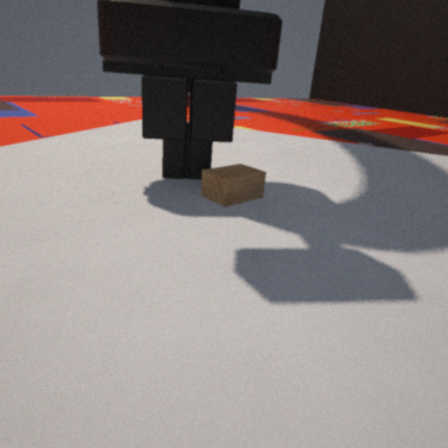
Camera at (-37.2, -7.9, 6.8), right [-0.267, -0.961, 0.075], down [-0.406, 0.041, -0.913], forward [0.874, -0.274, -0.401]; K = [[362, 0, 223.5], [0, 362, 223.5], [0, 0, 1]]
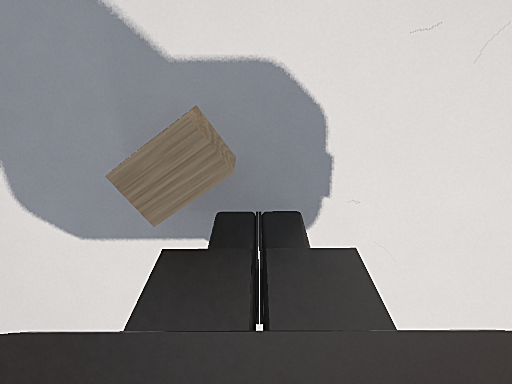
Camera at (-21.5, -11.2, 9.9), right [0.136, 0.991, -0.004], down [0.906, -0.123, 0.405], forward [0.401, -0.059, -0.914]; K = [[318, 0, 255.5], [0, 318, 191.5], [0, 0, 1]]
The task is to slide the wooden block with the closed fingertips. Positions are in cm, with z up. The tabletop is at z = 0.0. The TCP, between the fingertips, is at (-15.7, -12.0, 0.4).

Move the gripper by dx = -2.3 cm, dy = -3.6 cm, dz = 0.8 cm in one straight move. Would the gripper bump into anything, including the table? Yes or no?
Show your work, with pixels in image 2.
Path of the gripper's tip: (258, 235) to (131, 198)
Height above the table: 0.4 cm to 1.2 cm
After 1.0 cm, a finger hits the wooden block at (168, 215).
Answer: Yes
